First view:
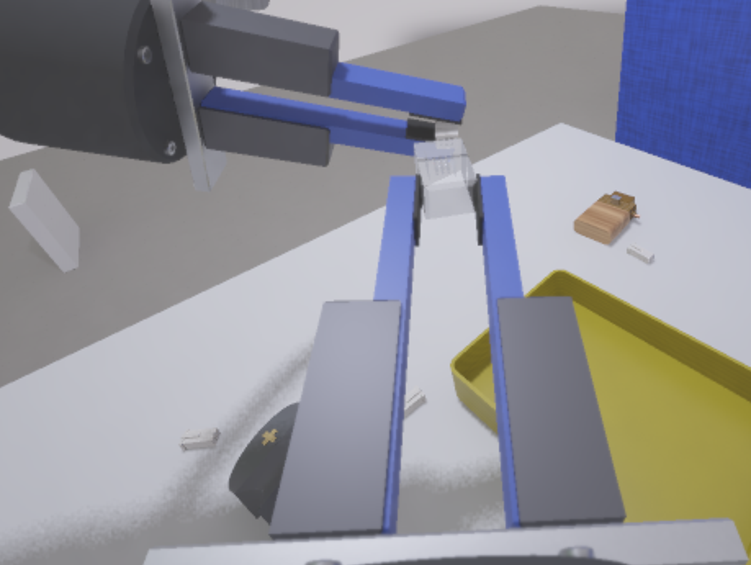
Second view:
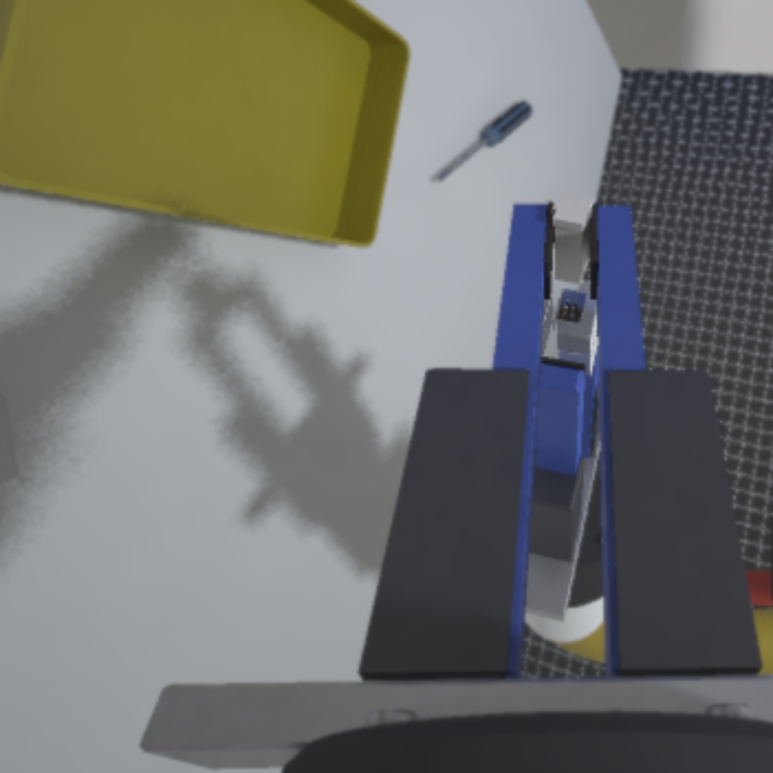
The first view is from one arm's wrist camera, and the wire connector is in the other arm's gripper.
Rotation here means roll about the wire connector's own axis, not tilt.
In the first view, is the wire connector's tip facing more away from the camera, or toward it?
Toward

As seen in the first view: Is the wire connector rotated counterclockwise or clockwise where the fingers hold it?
Counterclockwise
